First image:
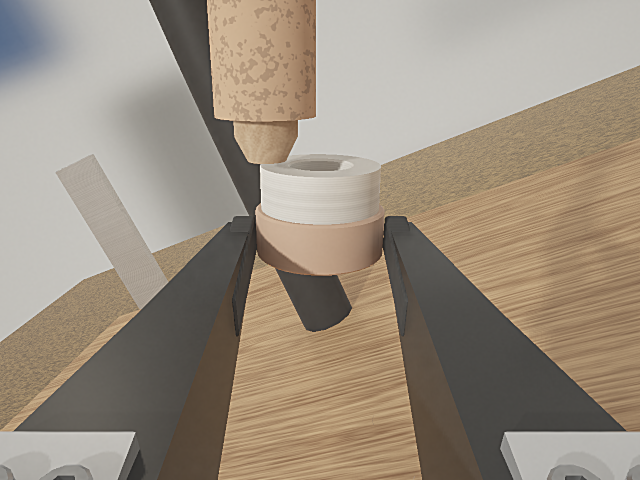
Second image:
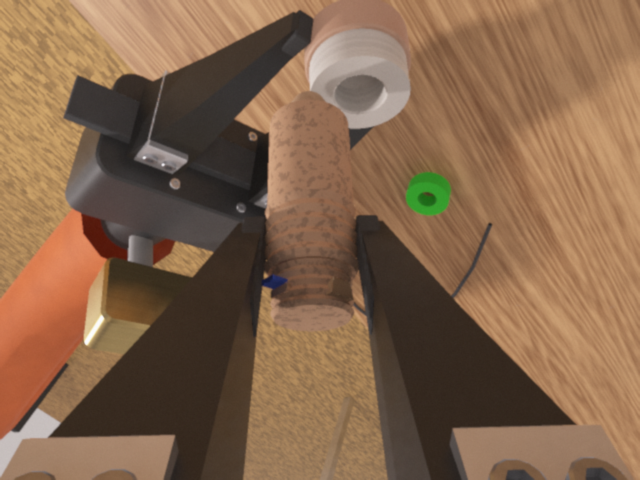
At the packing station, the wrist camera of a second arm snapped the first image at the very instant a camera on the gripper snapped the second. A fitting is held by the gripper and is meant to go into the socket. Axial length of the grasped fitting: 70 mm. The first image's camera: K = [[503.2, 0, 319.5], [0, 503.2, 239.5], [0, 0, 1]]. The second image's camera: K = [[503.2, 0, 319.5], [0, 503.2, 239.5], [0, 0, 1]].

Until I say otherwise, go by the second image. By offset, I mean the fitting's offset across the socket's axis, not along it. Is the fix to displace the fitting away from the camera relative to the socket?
Yes
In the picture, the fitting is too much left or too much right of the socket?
Too much left
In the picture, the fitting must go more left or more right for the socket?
More right
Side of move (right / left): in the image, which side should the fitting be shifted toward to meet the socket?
Right
